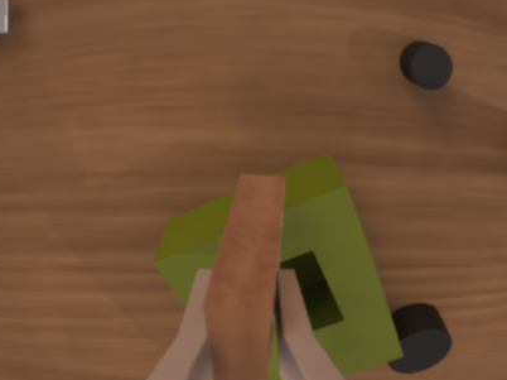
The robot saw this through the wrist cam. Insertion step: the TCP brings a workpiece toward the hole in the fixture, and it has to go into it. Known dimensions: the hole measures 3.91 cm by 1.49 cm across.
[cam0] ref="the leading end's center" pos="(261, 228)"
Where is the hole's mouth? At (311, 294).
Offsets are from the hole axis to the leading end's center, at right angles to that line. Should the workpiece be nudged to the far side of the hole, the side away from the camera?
Yes
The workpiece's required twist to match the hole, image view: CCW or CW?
CCW
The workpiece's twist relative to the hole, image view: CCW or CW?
CW
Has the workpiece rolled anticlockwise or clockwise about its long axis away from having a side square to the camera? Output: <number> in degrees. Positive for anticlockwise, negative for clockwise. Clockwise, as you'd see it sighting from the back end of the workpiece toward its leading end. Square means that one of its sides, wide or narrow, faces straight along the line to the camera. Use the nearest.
6
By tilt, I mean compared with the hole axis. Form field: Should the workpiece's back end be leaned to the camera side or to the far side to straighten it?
The back end should be leaned 3° to the camera side.
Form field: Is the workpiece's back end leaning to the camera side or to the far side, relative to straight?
The back end leans 3° to the far side.
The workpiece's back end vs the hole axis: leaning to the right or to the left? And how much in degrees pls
Left, 7°
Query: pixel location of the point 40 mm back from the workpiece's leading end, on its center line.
(243, 334)
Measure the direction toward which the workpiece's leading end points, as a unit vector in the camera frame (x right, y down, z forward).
[0.09, -0.61, 0.78]
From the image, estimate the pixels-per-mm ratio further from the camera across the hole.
1.9
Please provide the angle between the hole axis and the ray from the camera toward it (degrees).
43°
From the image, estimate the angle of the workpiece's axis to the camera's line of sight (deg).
37°
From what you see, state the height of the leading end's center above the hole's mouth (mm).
10.5 mm
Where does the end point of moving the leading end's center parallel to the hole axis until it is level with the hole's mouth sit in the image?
(260, 211)
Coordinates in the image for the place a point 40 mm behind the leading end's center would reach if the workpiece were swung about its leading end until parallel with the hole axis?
(265, 327)
